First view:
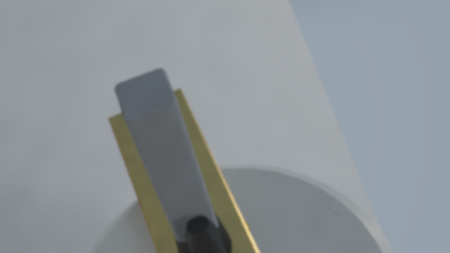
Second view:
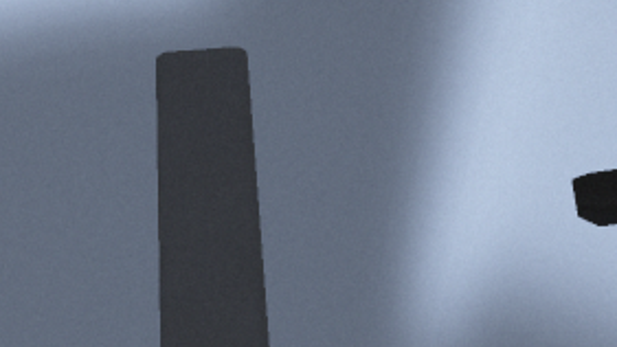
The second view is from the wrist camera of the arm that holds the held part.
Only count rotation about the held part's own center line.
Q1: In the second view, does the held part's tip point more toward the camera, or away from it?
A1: away
